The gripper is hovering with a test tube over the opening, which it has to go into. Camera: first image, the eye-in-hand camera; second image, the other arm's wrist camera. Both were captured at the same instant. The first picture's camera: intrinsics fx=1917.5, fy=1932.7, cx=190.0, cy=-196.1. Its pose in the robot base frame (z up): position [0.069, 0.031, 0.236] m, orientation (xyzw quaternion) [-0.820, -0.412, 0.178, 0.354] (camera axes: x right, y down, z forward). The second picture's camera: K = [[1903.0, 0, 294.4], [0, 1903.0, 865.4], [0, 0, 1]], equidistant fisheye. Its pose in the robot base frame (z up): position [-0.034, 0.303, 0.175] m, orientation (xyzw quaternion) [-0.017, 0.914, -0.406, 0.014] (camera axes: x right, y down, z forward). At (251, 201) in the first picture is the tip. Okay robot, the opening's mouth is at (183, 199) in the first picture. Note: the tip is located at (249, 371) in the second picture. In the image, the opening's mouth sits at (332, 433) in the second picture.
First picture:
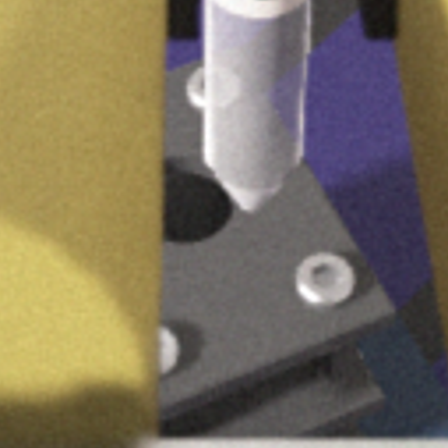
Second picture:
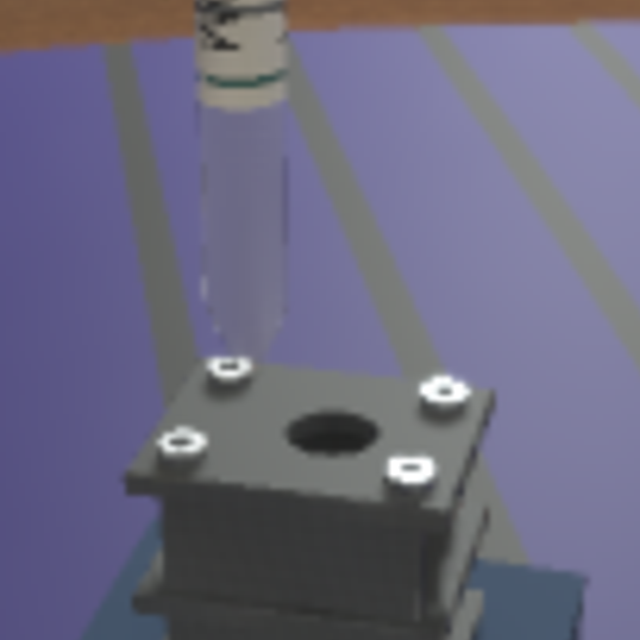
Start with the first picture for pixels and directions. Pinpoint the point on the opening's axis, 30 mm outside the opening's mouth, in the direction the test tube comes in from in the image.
(182, 16)
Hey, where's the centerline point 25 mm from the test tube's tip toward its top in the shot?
(257, 42)
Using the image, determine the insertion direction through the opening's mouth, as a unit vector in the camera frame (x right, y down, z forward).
[0.00, 0.73, 0.69]
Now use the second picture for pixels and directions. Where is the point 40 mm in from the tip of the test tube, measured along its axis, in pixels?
(240, 45)
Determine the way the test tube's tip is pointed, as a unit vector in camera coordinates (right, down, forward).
[0.01, 0.74, 0.67]
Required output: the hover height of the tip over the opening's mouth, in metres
0.009 m
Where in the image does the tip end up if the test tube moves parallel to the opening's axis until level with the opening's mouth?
(251, 439)
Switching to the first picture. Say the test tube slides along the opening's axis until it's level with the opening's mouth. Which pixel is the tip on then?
(249, 252)
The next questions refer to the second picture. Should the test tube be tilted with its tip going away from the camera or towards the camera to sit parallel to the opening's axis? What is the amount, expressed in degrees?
0.0 deg
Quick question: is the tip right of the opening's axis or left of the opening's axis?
left
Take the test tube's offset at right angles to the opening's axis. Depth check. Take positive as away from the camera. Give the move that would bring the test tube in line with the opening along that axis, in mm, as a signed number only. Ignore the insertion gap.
+1
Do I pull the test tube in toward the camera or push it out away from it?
Push it out away from the camera, 1 mm.
